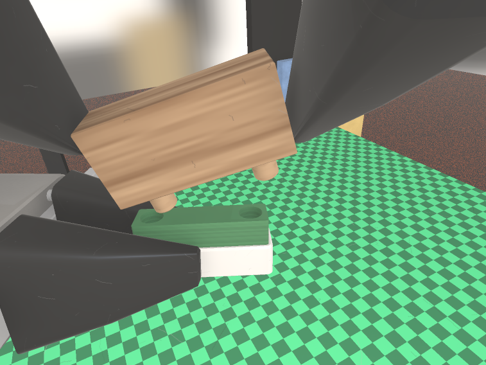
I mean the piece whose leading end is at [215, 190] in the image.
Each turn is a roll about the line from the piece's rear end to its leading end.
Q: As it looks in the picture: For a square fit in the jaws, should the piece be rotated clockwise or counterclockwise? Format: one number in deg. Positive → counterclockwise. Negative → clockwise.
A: -1.4
